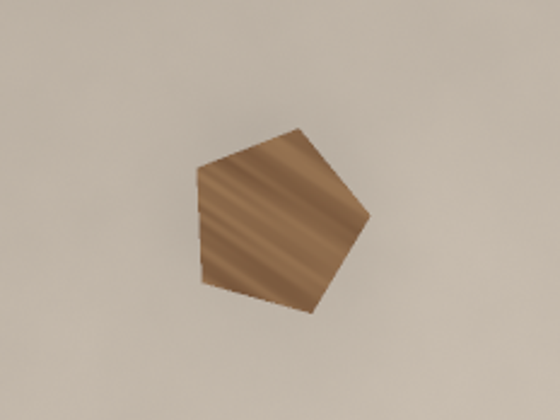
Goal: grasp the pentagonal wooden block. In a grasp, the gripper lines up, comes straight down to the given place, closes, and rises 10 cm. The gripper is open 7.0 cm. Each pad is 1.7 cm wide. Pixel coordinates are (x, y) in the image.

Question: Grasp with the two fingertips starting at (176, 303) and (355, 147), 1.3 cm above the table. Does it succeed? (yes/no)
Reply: yes
